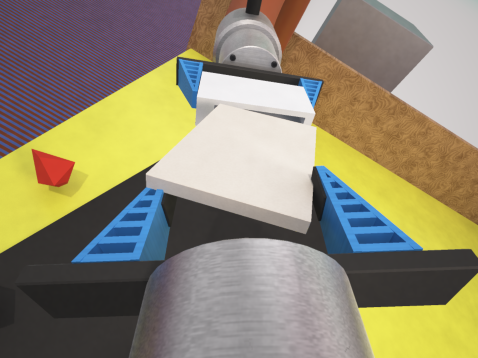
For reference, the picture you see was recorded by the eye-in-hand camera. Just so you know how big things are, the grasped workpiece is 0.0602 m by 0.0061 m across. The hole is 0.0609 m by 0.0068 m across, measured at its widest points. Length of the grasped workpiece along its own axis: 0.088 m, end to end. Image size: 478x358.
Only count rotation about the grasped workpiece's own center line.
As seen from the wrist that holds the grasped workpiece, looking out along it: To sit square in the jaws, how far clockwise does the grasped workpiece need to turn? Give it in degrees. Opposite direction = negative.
-12

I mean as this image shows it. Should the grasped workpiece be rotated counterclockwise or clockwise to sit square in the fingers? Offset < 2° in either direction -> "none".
counterclockwise
